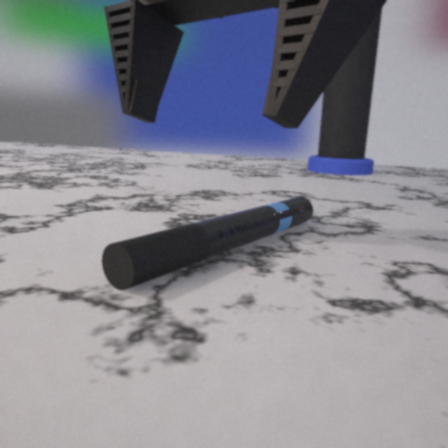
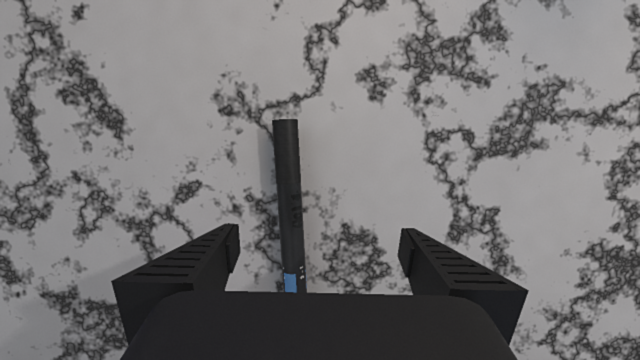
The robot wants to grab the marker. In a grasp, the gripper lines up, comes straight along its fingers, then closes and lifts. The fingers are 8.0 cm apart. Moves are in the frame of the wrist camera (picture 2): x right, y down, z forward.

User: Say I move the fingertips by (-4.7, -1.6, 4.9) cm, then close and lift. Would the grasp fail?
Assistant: No

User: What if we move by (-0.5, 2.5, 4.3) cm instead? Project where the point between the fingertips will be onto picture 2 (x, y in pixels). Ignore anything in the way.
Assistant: (311, 266)
